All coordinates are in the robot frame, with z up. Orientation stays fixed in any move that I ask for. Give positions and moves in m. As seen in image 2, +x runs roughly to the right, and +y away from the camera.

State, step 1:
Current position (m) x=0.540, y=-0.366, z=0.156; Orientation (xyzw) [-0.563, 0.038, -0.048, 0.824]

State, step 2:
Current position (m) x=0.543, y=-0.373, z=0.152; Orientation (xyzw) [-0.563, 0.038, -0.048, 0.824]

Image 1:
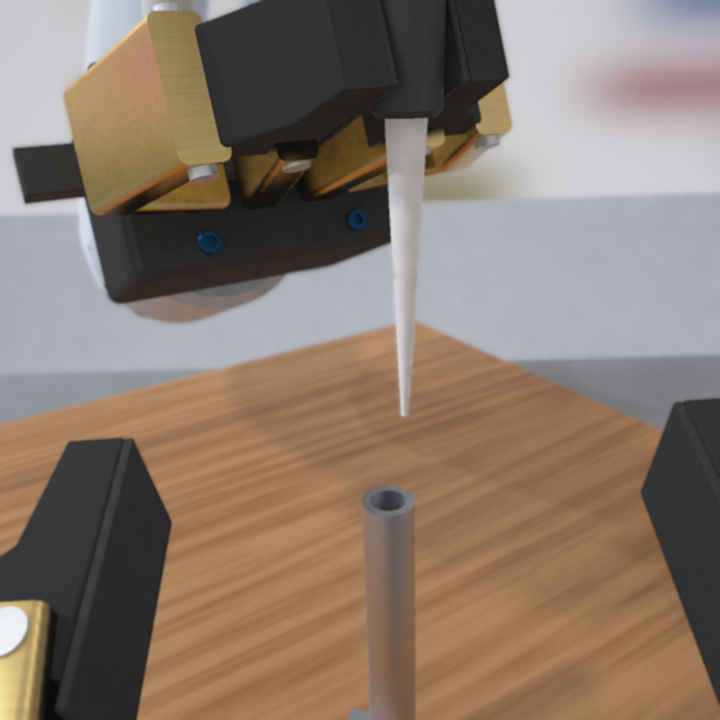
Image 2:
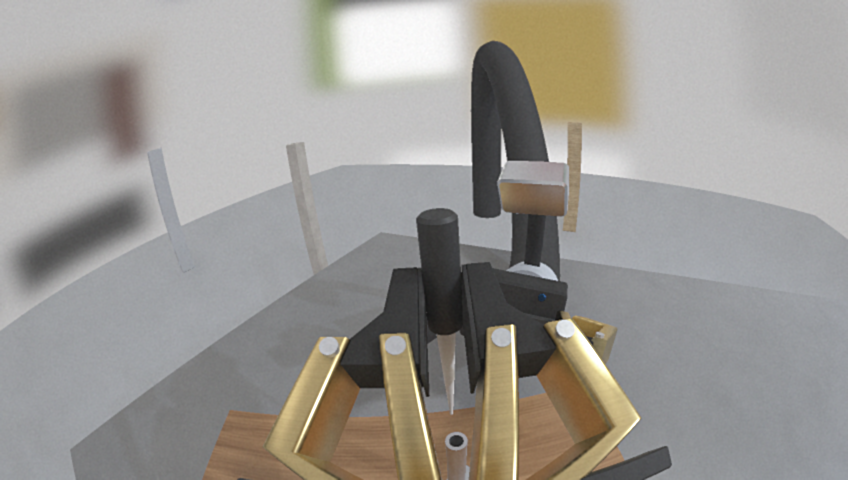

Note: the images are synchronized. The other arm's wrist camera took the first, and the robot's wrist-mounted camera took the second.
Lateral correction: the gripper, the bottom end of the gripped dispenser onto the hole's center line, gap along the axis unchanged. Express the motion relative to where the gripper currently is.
x=0.001, y=-0.004, z=0.000

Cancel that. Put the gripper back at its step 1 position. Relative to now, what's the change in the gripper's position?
x=-0.003, y=0.007, z=0.004

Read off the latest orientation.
[-0.563, 0.038, -0.048, 0.824]
